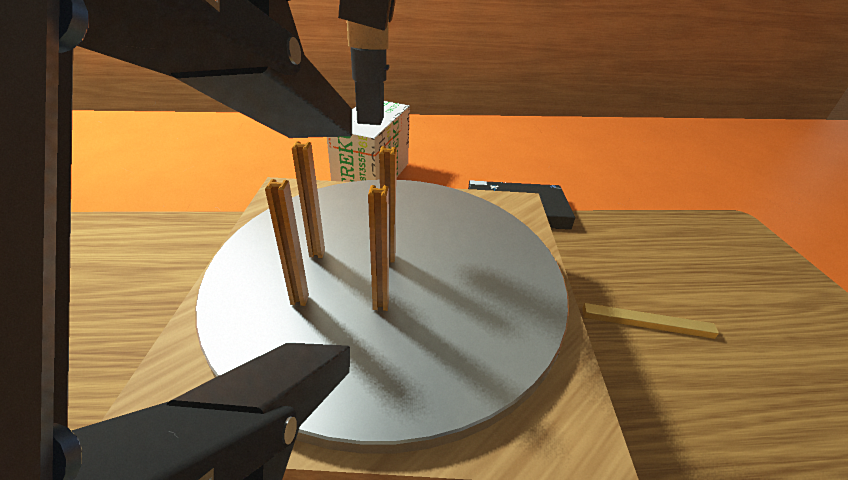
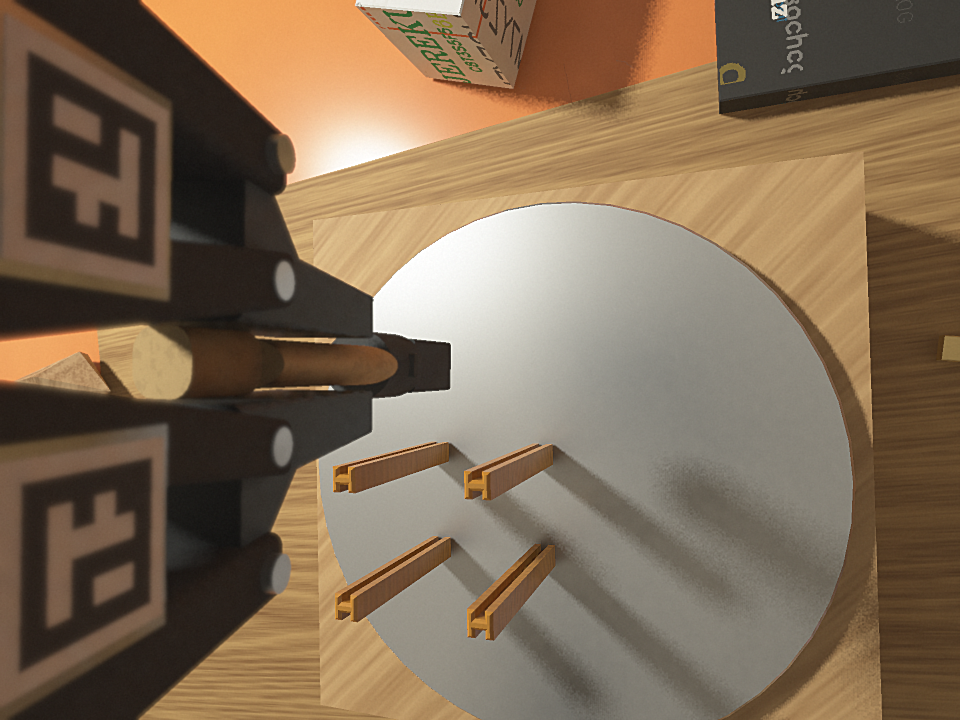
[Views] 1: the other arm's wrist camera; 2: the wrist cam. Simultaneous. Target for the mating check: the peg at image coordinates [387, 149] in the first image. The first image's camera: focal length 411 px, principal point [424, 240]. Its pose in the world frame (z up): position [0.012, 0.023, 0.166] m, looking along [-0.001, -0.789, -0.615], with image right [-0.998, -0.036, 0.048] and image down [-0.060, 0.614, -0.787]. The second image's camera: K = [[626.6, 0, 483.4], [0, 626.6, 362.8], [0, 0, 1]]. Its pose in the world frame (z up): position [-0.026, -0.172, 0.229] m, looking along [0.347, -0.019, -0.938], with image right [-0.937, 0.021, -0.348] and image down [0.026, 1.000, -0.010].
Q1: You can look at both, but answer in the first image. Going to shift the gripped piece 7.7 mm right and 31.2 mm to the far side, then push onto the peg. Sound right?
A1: No. That move goes the wrong way. Turn the gripped piece 2° counterclockwise, as seen from its tail end. Shift the gripped piece 7.7 mm right and 31.2 mm to the near side. Then slide it straight on.
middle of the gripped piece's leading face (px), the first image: [370, 120]
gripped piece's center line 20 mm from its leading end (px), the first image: [369, 79]
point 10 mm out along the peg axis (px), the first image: [387, 127]
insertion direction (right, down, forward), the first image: [-0.05, 0.79, 0.61]
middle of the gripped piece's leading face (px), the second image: [429, 366]
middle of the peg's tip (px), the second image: [476, 486]
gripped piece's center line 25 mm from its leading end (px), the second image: [379, 365]
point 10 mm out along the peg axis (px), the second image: [460, 493]
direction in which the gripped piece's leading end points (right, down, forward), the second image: [0.35, 0.01, 0.94]
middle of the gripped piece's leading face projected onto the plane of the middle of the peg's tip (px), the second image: [430, 366]
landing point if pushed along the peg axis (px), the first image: [370, 121]
